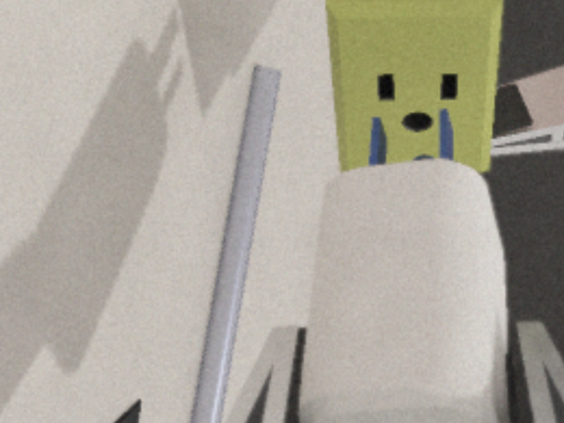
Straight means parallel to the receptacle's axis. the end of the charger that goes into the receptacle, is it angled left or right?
right
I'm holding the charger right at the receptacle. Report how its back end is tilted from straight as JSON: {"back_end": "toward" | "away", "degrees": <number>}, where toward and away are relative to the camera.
{"back_end": "toward", "degrees": 3}
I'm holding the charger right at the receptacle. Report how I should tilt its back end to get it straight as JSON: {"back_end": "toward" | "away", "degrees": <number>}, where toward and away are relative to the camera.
{"back_end": "away", "degrees": 3}
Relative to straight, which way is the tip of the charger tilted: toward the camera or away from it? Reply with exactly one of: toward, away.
away
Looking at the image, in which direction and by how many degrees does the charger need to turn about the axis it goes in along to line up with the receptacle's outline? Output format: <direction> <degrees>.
clockwise 12
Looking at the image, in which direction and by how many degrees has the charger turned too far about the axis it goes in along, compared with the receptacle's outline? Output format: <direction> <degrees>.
counterclockwise 12
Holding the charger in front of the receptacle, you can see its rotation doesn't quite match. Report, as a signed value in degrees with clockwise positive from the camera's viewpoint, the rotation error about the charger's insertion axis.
-12 degrees
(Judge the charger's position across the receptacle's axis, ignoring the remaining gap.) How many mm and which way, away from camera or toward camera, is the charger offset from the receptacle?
5.8 mm toward the camera.
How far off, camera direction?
5.8 mm too close to the camera.
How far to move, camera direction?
5.8 mm away from the camera.
